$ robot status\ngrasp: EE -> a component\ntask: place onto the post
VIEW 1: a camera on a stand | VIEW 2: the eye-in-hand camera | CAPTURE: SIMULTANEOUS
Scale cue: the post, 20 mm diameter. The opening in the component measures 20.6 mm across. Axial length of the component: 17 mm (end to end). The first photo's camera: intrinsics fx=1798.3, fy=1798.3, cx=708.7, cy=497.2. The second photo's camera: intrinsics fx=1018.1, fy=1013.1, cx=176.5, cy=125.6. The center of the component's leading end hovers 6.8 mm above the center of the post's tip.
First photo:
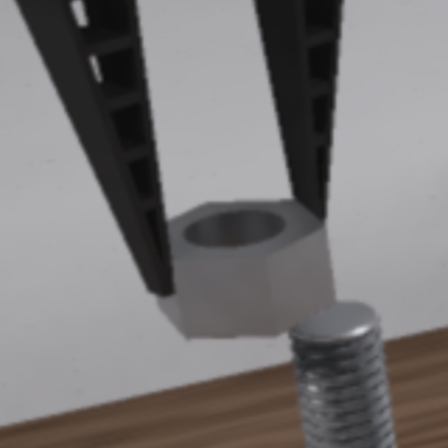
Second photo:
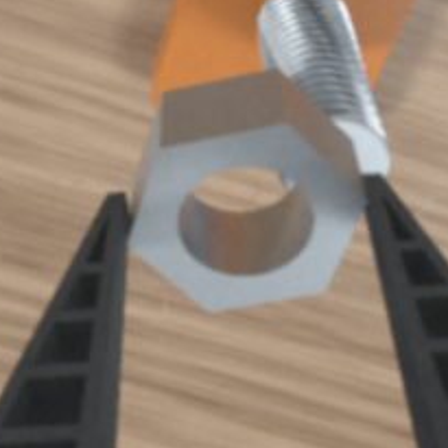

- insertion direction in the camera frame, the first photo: [0.02, 0.86, 0.50]
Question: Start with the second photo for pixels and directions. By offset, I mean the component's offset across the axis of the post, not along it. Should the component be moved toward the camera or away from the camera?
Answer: away from the camera
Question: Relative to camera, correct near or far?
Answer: Far
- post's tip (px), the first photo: (332, 317)
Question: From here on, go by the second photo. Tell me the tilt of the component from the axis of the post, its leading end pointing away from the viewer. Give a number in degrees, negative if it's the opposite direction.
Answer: 0
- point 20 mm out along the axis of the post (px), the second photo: (349, 237)
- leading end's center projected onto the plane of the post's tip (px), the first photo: (252, 335)
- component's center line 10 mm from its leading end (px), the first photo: (240, 261)
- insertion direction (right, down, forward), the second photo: [0.01, -0.52, 0.85]
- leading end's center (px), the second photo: (240, 161)
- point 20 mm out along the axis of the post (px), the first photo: (320, 229)
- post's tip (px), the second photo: (333, 166)
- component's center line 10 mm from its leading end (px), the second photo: (243, 196)
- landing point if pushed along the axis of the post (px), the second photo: (239, 139)
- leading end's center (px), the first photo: (247, 305)
